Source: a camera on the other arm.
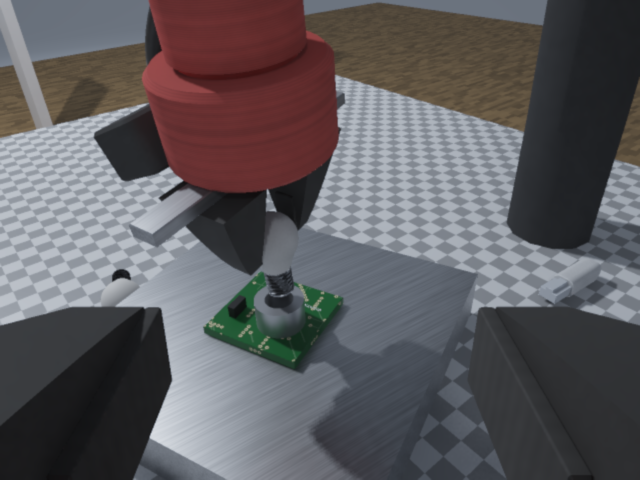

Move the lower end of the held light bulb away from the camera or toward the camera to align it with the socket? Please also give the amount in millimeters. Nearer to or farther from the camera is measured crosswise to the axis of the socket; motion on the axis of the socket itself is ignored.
0.3 mm away
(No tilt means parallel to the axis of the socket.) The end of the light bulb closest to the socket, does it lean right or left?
It leans right.
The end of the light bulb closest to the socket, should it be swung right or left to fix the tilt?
It should be swung left.
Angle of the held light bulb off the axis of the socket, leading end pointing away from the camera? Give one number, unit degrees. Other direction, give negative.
-2
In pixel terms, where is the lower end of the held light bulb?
(281, 289)
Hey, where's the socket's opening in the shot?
(279, 298)
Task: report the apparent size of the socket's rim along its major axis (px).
29
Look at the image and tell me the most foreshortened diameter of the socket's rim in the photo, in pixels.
19
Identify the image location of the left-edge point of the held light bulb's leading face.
(268, 291)
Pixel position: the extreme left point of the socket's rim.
(264, 300)
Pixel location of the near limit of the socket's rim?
(279, 308)
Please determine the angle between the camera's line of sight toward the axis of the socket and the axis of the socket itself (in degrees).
50
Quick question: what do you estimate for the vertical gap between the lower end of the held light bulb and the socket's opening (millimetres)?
6.3
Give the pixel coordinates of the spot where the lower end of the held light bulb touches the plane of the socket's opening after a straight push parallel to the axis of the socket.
(282, 298)
